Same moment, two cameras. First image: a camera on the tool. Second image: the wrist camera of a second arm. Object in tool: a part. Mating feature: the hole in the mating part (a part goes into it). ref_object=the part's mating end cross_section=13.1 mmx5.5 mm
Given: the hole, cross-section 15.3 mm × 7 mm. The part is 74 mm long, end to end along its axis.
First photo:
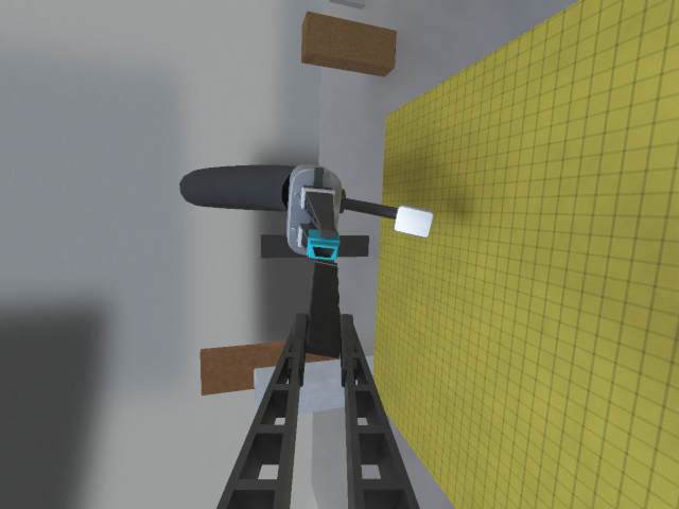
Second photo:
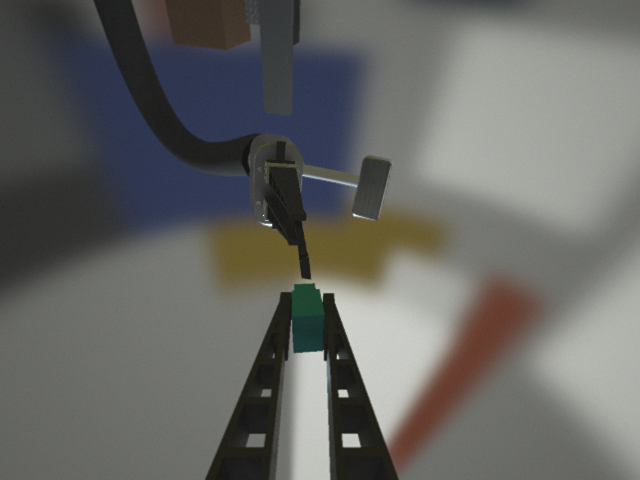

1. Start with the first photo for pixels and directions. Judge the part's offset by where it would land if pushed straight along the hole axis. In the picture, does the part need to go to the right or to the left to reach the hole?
It needs to go to the left.

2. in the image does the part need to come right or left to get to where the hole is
left

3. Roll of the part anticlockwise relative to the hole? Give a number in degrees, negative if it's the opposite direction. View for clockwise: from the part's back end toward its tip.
-6

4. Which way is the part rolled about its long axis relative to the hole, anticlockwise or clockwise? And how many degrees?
clockwise, 6°

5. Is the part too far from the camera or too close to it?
Too close to the camera, by 2.3 mm.

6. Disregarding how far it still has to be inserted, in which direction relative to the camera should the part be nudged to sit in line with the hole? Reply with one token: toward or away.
away

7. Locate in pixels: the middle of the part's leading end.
(325, 264)

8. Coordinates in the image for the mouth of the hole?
(323, 252)

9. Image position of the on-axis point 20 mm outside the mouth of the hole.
(323, 266)

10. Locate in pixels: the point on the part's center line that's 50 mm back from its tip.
(324, 314)

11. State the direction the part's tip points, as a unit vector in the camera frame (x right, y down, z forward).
[-0.03, -0.42, 0.91]

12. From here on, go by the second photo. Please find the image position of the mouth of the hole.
(304, 298)

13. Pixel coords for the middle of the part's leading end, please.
(305, 271)

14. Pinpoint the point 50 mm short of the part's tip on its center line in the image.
(299, 232)

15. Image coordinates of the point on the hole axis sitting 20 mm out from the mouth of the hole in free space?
(301, 275)

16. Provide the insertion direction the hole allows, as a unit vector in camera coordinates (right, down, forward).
[0.12, 0.47, -0.88]

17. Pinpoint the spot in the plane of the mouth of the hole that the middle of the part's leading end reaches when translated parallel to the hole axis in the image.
(309, 296)

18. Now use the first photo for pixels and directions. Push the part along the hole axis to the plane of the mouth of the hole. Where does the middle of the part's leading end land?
(324, 249)

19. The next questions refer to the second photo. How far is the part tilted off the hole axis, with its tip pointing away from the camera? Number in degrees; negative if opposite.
-2

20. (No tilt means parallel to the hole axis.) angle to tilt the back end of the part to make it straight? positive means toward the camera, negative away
+2°

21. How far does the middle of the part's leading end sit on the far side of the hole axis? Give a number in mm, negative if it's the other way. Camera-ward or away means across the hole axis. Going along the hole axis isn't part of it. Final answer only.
-0.4

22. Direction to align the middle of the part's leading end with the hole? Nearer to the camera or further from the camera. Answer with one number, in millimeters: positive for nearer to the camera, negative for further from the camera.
-0.4
